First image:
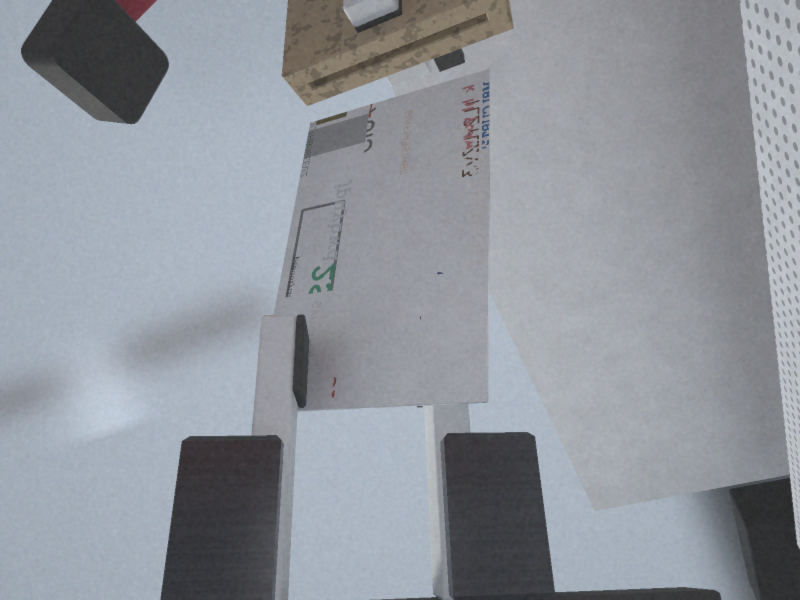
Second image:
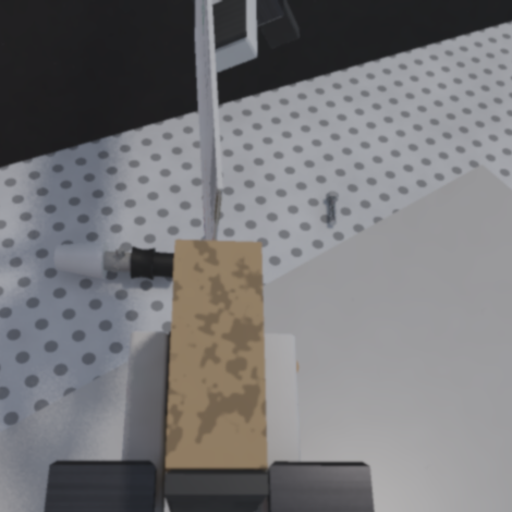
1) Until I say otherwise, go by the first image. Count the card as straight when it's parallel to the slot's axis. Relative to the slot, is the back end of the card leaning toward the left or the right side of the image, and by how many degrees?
Toward the left side, 5.9 degrees

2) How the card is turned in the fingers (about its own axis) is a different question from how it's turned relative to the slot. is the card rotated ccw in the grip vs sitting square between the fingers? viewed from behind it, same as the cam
yes
